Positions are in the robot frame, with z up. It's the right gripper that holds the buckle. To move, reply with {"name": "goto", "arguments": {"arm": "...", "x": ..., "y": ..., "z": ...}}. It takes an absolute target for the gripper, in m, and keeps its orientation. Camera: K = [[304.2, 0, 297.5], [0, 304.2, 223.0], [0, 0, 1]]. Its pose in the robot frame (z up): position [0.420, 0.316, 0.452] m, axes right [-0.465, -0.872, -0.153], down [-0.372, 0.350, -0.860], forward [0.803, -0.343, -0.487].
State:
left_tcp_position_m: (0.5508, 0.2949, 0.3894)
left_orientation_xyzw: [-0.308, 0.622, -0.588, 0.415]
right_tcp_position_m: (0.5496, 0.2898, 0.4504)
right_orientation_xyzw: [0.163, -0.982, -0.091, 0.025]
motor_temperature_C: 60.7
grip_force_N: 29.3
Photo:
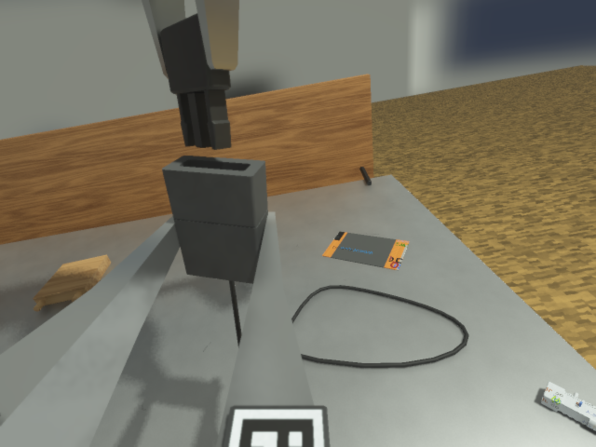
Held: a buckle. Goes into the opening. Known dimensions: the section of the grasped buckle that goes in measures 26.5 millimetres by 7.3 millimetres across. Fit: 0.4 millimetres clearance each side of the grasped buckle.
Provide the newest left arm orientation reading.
[-0.308, 0.622, -0.588, 0.415]
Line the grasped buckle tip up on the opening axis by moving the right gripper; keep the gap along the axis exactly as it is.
{"name": "goto", "arguments": {"arm": "right", "x": 0.5423, "y": 0.2893, "z": 0.4497}}
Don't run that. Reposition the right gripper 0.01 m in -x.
{"name": "goto", "arguments": {"arm": "right", "x": 0.5396, "y": 0.2898, "z": 0.4504}}
